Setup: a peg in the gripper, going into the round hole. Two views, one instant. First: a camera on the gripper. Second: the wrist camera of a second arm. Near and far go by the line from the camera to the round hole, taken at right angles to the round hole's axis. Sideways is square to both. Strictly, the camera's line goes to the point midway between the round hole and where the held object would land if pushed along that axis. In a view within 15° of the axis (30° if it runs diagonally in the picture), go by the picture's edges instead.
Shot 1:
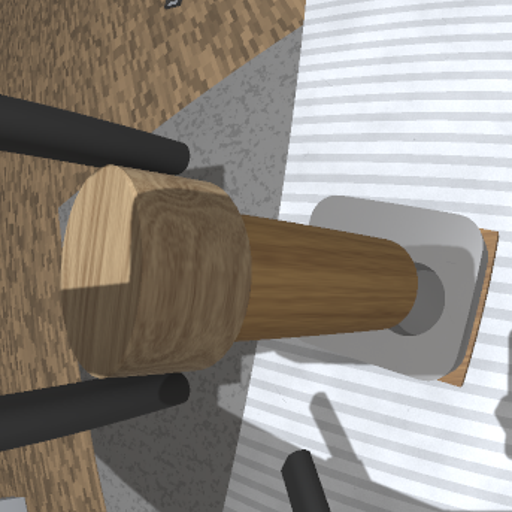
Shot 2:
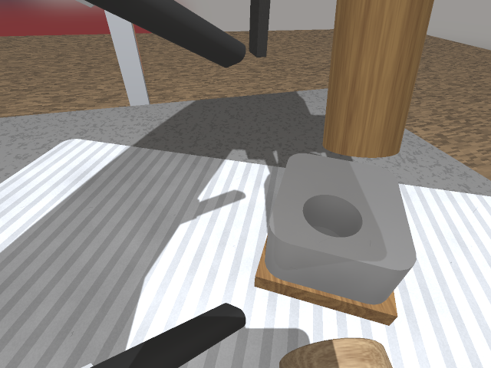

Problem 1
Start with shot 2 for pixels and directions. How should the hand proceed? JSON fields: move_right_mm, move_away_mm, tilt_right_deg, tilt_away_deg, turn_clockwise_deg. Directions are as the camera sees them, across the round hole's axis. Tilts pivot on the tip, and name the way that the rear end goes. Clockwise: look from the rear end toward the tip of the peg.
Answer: {"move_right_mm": -1.2, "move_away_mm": -1.7, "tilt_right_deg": 10, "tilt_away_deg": -12, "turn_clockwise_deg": 0}
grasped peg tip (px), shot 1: [378, 284]
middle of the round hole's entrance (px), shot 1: [409, 298]
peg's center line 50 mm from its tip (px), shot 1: [266, 279]
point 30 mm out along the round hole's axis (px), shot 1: [389, 292]
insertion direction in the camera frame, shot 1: [0.64, 0.12, 0.76]
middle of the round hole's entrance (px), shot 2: [332, 214]
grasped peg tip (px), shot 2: [359, 146]
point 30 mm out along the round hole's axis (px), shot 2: [349, 165]
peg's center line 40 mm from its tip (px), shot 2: [377, 33]
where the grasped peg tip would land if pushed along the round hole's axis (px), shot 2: [335, 212]
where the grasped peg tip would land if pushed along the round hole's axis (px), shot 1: [407, 294]
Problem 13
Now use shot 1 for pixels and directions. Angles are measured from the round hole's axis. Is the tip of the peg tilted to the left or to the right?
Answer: The tip is tilted to the right.
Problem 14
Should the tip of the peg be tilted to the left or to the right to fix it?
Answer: The tip should be tilted to the left.
